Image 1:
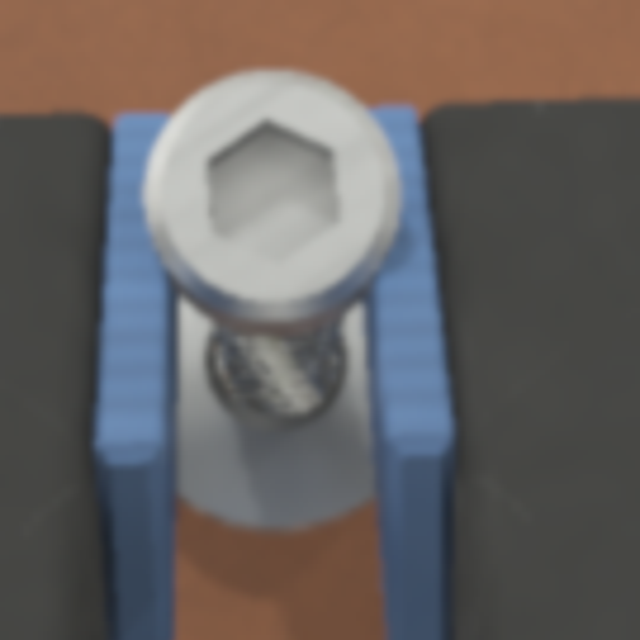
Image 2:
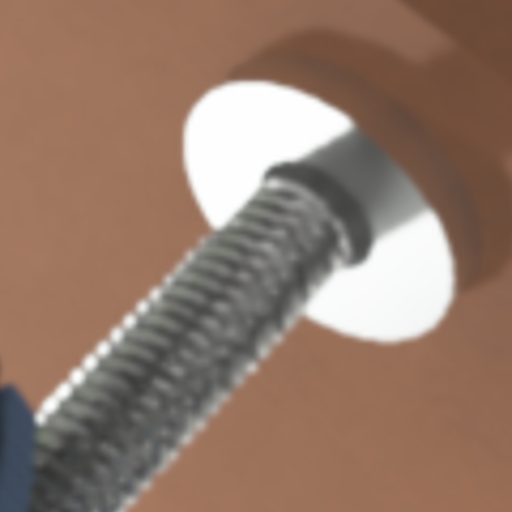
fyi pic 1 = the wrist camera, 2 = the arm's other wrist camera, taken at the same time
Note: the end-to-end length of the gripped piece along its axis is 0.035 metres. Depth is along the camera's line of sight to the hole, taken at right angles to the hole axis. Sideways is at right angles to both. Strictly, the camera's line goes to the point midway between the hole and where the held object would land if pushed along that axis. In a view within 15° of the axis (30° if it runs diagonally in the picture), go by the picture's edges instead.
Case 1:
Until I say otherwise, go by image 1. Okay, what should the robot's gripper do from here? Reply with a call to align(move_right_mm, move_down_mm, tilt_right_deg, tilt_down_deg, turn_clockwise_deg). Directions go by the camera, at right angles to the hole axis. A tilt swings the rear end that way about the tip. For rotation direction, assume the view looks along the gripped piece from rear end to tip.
align(-0.2, 0.0, 0, 0, 0)
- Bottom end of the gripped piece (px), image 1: (280, 354)
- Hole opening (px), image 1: (276, 358)
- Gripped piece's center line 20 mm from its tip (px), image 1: (276, 270)
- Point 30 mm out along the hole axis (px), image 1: (272, 225)
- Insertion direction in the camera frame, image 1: [0.01, 0.33, 0.94]
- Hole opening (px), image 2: (315, 214)
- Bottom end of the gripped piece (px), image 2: (301, 224)
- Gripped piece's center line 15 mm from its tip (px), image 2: (113, 428)
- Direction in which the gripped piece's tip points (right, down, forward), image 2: [0.59, -0.60, 0.55]
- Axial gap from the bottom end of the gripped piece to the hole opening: 1.0 mm
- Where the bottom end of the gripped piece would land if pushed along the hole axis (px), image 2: (313, 212)
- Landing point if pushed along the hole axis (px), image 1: (280, 358)
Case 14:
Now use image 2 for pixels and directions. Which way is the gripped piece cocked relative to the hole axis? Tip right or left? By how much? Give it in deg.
0.1 deg left
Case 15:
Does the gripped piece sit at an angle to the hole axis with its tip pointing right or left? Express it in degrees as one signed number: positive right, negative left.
-0.1
